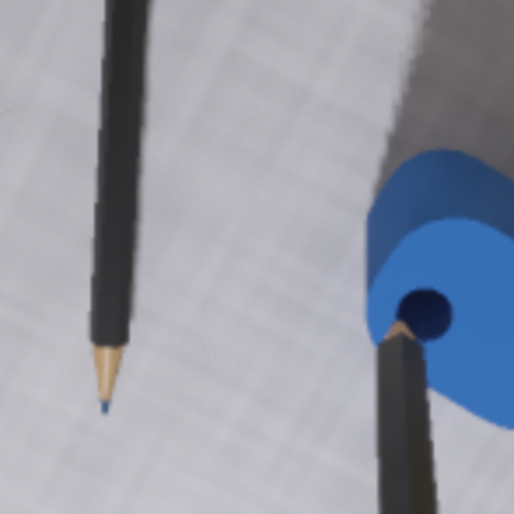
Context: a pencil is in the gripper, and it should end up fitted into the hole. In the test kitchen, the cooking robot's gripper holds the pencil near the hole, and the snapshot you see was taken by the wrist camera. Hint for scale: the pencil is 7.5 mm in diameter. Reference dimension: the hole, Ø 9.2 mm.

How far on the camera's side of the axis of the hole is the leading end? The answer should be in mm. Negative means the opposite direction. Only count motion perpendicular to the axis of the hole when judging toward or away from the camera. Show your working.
Leading end at (398, 319), hole at (424, 315)
Gap along the axis ≈ 24.2 mm
Pushed straight in, it lands at (395, 268)
Its miss has a component of 49.1 px towards the camera
Scale that way ≈ 5.9 px/mm
Offset = 49.1 / 5.9 = 8.3 mm
Answer: 8.3
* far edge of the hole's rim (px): (426, 341)
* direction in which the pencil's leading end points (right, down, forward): [0.03, -0.32, 0.95]
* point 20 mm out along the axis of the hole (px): (429, 360)
